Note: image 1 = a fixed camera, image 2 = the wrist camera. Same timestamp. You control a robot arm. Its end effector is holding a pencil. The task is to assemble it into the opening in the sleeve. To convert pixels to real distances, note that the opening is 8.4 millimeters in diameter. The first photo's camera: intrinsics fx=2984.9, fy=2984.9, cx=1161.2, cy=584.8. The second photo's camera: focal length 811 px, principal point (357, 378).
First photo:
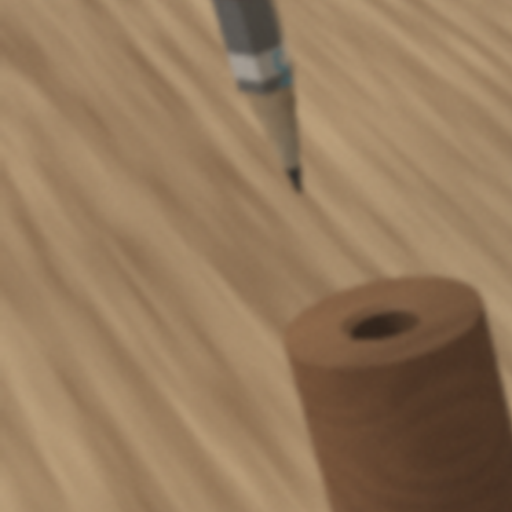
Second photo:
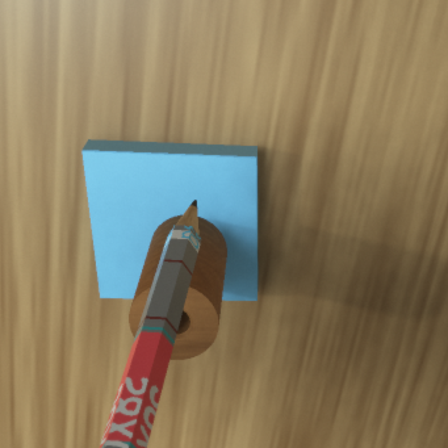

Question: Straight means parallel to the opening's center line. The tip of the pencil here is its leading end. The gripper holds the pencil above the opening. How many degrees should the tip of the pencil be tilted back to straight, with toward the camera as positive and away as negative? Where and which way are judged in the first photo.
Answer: +9.1°
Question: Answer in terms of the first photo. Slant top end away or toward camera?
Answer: away
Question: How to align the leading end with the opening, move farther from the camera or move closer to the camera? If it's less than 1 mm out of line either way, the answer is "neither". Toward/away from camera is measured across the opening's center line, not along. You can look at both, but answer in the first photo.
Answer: closer
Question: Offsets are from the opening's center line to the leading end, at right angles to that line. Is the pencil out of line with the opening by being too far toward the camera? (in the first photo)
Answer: No
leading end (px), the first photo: (299, 191)
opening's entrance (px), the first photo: (383, 320)
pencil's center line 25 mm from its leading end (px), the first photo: (249, 21)
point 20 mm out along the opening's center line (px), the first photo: (343, 167)
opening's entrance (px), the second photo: (174, 322)
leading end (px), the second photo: (195, 201)
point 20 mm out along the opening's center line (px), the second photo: (165, 363)
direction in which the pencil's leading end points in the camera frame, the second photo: [0.00, -0.67, 0.74]
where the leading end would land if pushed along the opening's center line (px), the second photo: (196, 195)
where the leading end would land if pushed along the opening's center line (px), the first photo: (306, 216)
